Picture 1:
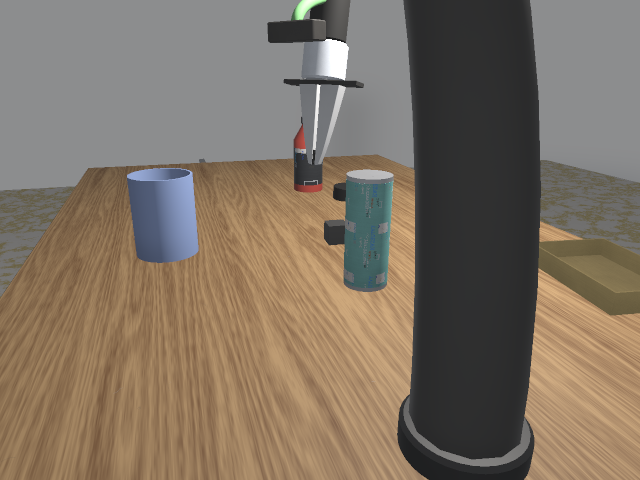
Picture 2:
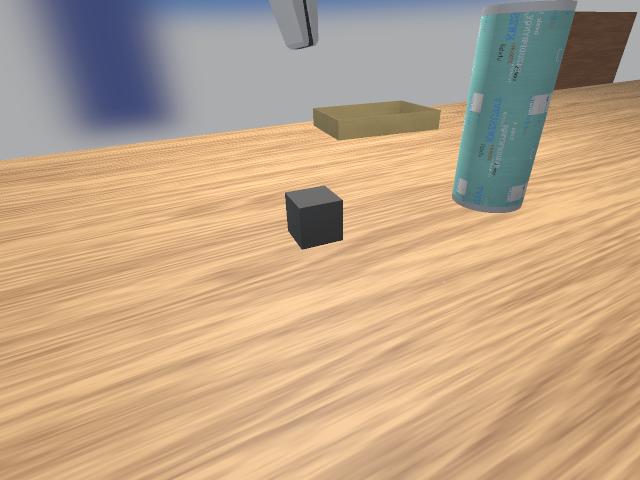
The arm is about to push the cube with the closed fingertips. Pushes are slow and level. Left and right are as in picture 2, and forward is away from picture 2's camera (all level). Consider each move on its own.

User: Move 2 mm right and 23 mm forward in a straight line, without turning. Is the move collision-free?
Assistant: Yes.

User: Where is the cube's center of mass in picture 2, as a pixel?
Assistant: (313, 216)

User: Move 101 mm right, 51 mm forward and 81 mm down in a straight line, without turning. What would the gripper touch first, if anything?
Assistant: Nothing

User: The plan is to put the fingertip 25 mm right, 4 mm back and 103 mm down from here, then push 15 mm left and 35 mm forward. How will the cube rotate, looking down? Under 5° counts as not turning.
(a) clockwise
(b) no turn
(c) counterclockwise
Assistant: c

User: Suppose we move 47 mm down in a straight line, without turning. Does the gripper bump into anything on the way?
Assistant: No.

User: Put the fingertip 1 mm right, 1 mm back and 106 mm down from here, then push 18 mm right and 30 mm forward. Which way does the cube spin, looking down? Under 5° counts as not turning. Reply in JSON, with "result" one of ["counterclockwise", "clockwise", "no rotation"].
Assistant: {"result": "counterclockwise"}

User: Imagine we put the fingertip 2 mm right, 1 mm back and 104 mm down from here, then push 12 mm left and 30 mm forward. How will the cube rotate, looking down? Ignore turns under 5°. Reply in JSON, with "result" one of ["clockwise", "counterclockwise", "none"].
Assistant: {"result": "clockwise"}

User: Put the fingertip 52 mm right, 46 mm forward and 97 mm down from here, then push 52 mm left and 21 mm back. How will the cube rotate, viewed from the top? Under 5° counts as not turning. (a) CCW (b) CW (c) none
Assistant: b

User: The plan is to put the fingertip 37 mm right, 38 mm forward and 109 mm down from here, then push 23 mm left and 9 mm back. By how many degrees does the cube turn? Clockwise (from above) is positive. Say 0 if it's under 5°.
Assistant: 40

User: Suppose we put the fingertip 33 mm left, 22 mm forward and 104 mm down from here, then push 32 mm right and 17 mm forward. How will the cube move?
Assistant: It slides, and turns clockwise by about 45° (seen from above).
